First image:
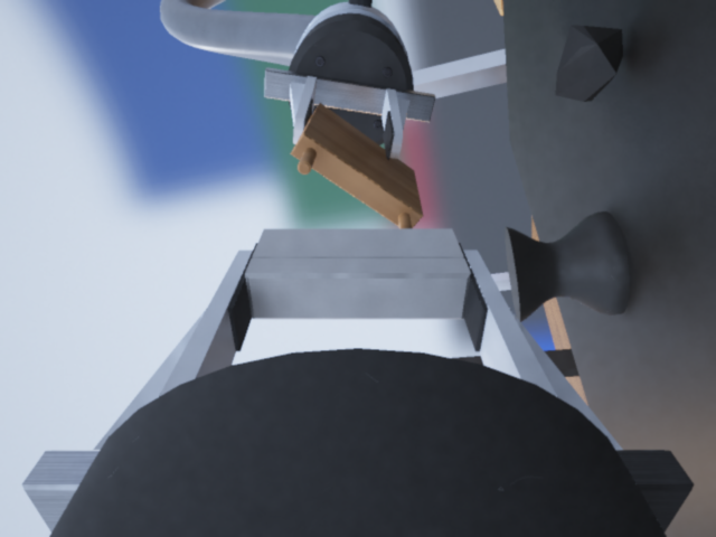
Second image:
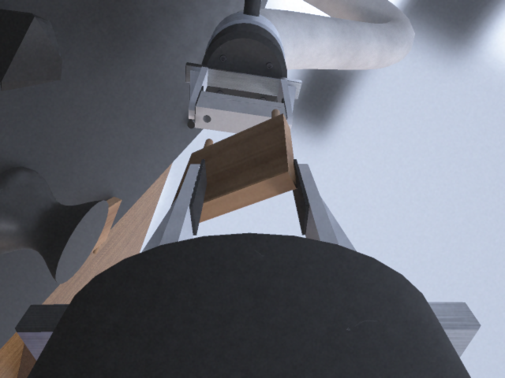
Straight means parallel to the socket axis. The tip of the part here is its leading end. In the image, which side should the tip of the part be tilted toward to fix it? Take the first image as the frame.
Right
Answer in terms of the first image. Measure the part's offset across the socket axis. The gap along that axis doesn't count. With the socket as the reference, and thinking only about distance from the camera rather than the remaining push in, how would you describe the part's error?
Closer to the camera than the target
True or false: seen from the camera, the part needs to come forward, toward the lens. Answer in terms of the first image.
False
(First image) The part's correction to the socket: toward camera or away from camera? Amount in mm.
Away from camera, 6.6 mm.
